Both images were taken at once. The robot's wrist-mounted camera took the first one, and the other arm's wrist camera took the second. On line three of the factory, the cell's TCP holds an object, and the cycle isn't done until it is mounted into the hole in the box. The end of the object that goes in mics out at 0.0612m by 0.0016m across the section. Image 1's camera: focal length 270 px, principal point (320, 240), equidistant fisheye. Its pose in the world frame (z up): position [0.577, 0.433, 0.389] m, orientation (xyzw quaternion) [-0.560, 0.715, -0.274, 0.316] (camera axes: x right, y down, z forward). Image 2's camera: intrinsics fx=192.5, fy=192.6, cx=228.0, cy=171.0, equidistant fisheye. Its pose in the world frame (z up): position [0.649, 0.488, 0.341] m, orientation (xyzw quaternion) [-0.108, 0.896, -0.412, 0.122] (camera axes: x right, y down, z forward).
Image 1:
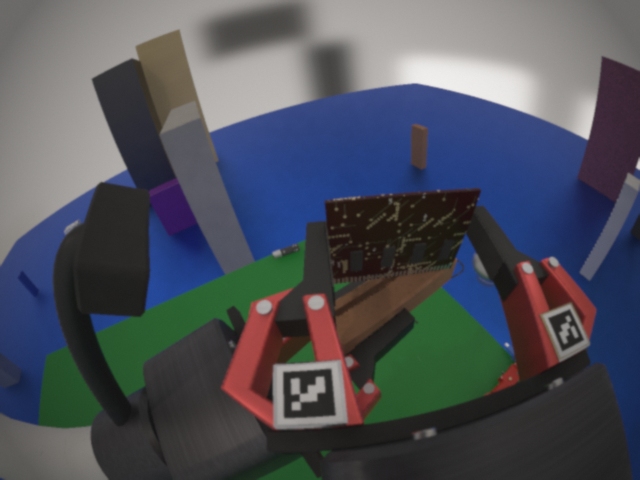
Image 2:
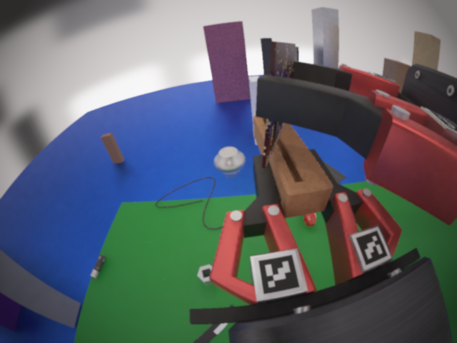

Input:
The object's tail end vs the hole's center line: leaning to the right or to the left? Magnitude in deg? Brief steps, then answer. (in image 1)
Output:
Leading end at (394, 275)
30 mm back along its center line: (403, 231)
If it were straight, that would be at (399, 228)
The difference has a component of 4.1 px to the right
At about 2.43 px/mm, that's 4.1 / 2.43 = 1.7 mm
Its tail end leans asin(1.7 / 30) = 3° that way, so its leading end points to the left
Answer: 3° right
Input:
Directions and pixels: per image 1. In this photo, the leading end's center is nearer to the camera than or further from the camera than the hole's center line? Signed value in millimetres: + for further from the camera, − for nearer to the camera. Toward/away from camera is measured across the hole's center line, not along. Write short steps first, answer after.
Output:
Image 1: leading end at (394, 275), hole at (388, 279)
Image 2: leading end at (278, 136), hole at (278, 141)
Let g be the gap along the axis, d the offset away from image 1's camera, and s the offset to the right in image 1
s ≈ 2.7 mm
In image 1 it looks 2.2 mm out along the axis: 0.62 g + 0.78 d - 0.01 s = 2.2
In image 2 it looks -0.3 mm across the axis (right is positive): -0.88 d + 0.48 s = -0.3
Solving: g = 1.3 mm, d = 1.8 mm
Answer: 1.8
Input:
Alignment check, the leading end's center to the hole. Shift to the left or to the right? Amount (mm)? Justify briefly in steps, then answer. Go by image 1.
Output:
Leading end at (394, 275), hole at (388, 279)
Gap along the axis ≈ 1.3 mm
Pushed straight in, it lands at (394, 277)
Its miss has a component of 5.4 px to the right
Scale that way ≈ 2.02 px/mm
Offset = 5.4 / 2.02 = 2.7 mm
Answer: 2.7 mm left
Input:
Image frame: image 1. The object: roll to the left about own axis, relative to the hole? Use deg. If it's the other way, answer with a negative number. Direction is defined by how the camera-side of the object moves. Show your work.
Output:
Across its leading end, its midline runs from (334, 282) to (448, 267)
Matched to the hole, that would run from (345, 307) to (433, 248)
So it's rolled about 28° to the left
Answer: 28
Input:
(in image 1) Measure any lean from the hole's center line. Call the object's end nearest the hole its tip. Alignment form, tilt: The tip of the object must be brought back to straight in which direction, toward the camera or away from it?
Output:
The tip must be brought back 3° toward the camera.
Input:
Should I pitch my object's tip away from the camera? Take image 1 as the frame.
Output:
No.
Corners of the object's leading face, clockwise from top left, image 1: (334, 281), (448, 266), (449, 268), (334, 284)
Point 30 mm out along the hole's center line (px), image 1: (392, 233)
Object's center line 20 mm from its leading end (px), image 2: (282, 101)
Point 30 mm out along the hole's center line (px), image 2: (280, 86)
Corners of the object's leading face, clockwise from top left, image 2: (285, 117), (287, 117), (265, 167), (262, 166)
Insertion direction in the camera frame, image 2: [0.09, 0.77, 0.63]
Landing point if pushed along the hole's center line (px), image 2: (278, 138)
